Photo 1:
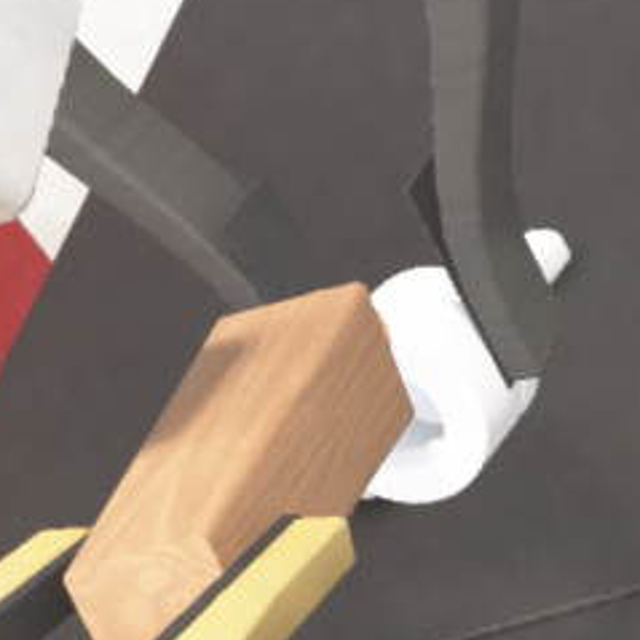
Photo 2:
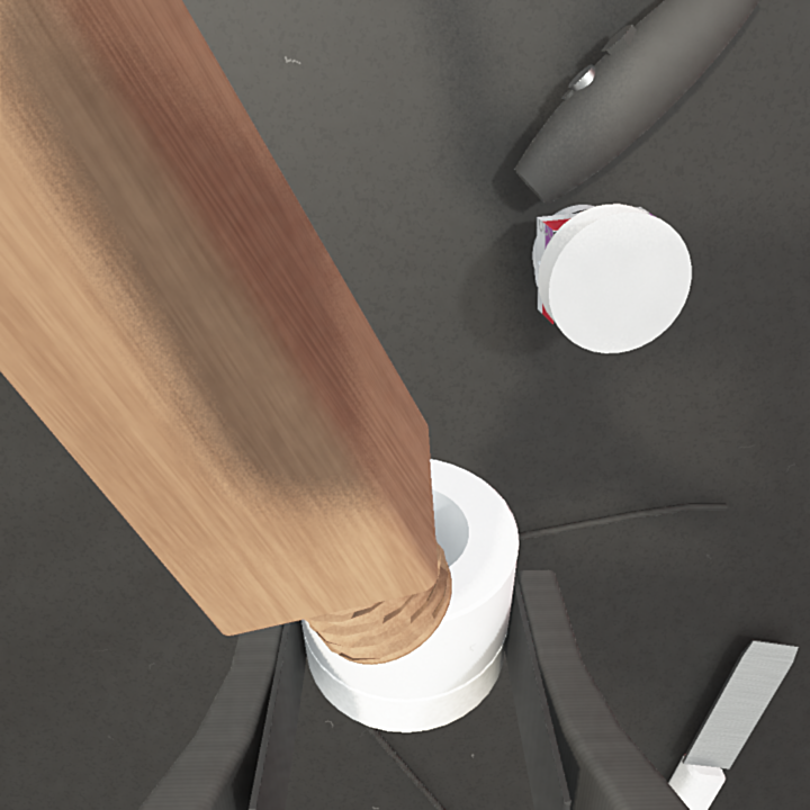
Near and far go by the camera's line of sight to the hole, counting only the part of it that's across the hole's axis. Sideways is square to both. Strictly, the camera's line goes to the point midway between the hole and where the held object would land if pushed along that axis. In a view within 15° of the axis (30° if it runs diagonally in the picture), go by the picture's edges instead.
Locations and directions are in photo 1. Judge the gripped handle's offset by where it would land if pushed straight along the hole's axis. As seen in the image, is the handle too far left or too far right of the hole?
Too far left

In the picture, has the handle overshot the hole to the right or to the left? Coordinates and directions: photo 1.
It has overshot to the left.

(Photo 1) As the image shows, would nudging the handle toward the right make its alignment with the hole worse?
No

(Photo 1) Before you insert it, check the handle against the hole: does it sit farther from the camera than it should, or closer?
Closer

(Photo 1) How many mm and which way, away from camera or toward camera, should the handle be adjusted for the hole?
10.4 mm away from the camera.

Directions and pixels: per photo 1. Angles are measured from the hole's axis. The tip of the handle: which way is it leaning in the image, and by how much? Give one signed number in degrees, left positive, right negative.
5°

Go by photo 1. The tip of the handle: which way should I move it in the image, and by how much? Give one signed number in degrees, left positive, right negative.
-5°

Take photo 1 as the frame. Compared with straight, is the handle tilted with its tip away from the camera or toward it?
It's tilted with its tip away from the camera.
